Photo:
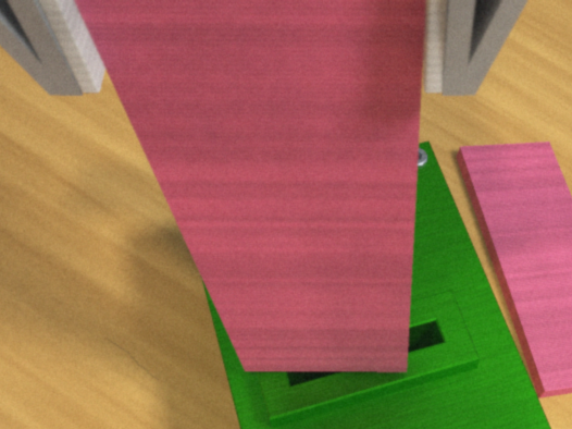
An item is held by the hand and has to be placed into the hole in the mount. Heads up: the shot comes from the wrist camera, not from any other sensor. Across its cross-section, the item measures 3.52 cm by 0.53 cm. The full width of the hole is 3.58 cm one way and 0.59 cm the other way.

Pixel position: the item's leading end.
[326, 360]
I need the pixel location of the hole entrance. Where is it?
[364, 351]
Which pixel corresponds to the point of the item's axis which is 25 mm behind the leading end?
[315, 306]
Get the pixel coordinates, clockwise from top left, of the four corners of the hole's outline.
[283, 362], [435, 319], [444, 341], [290, 385]
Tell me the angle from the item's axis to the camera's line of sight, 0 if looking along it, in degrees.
25 degrees
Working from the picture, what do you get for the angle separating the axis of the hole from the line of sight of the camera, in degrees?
26 degrees
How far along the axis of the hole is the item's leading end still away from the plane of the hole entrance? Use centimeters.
0.17 cm
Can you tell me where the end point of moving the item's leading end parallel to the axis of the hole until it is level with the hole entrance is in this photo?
[327, 363]
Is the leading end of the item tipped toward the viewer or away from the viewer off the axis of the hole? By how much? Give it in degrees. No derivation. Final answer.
away, 1 degree
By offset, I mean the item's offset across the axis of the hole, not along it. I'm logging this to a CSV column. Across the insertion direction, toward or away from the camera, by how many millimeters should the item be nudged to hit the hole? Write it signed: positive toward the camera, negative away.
-2.0
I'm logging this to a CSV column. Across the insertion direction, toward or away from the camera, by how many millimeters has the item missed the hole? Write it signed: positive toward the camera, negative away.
2.0
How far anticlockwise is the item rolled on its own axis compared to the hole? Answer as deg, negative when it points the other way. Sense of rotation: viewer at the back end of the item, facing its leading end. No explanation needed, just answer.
-18
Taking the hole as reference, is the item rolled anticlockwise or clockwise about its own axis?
clockwise
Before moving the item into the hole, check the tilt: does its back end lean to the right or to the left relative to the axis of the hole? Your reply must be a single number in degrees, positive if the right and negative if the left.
-1
